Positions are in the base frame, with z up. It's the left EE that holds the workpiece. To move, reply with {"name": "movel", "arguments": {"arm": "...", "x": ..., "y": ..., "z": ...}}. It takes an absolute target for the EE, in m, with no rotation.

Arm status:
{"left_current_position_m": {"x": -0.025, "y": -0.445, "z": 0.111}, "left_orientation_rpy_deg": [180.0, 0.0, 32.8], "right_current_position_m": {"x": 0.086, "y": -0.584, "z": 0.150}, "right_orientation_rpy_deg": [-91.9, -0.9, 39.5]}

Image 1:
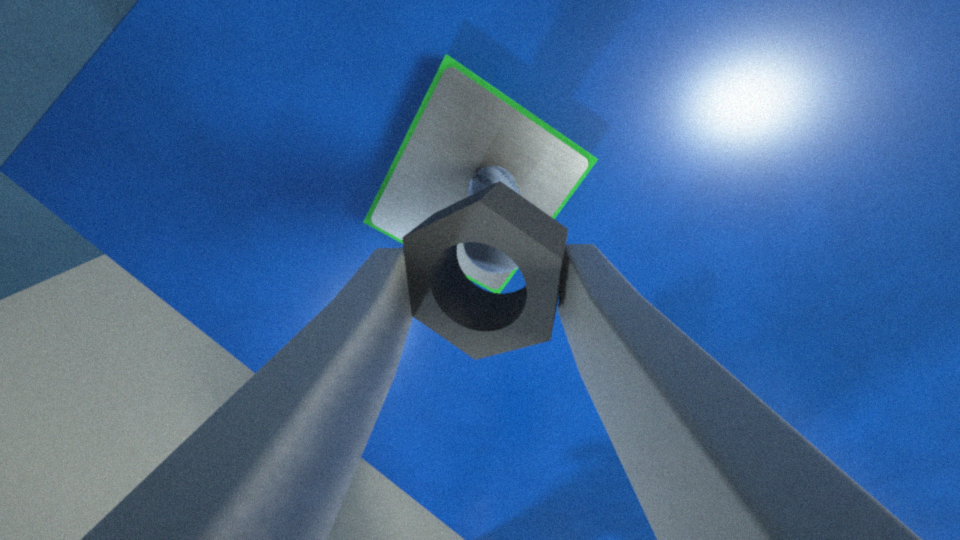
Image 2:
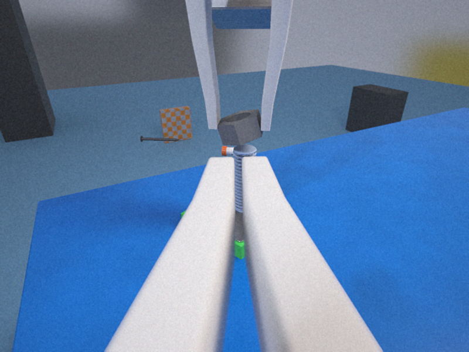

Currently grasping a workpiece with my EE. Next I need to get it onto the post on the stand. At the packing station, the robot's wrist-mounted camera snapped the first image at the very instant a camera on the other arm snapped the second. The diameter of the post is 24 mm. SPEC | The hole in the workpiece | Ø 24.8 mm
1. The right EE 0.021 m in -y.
{"name": "movel", "arguments": {"arm": "right", "x": 0.086, "y": -0.605, "z": 0.150}}
